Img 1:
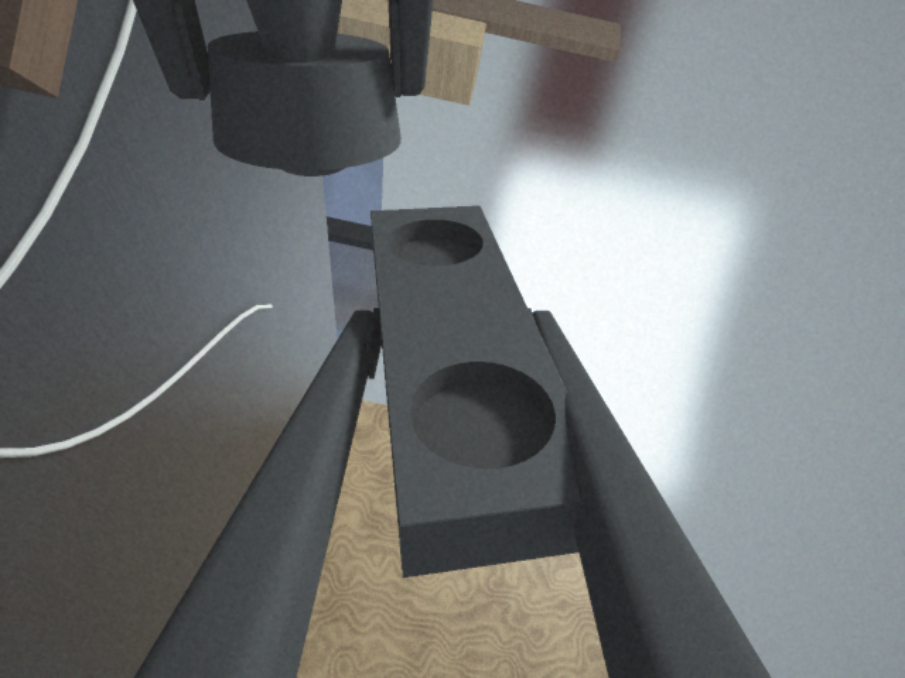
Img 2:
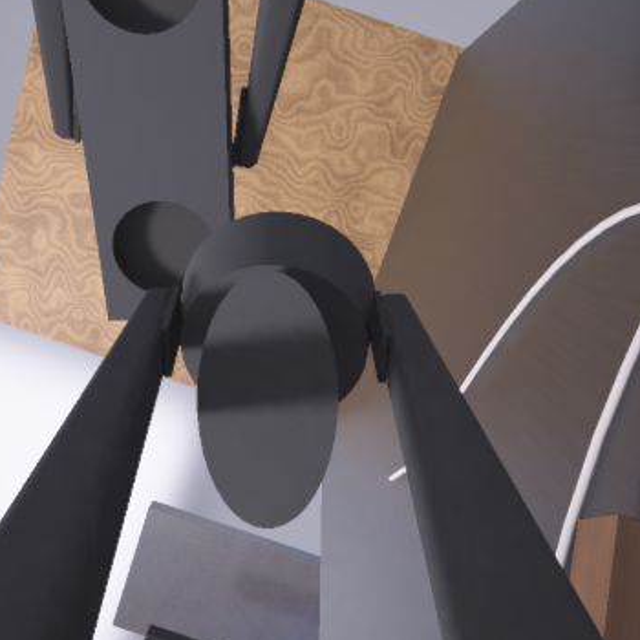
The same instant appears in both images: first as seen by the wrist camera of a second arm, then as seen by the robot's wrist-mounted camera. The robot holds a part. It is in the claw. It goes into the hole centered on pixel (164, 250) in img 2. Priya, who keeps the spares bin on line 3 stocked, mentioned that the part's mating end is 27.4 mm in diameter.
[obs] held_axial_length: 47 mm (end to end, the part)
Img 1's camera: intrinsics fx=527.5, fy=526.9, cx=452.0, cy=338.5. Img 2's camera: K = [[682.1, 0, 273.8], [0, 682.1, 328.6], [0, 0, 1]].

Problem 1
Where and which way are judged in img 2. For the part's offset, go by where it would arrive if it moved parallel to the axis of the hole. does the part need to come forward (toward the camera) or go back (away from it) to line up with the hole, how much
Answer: back, 8.5 mm
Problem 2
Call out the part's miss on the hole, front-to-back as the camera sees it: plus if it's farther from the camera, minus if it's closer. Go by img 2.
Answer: -8.5 mm
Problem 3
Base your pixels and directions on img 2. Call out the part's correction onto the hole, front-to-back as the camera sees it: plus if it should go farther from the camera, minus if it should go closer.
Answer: +8.5 mm
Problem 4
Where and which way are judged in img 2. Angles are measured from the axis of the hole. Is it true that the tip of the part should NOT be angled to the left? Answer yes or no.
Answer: no
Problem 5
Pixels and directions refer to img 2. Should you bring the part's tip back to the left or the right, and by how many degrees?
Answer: The left, 2°
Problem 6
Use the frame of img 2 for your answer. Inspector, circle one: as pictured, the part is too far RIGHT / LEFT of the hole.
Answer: Right
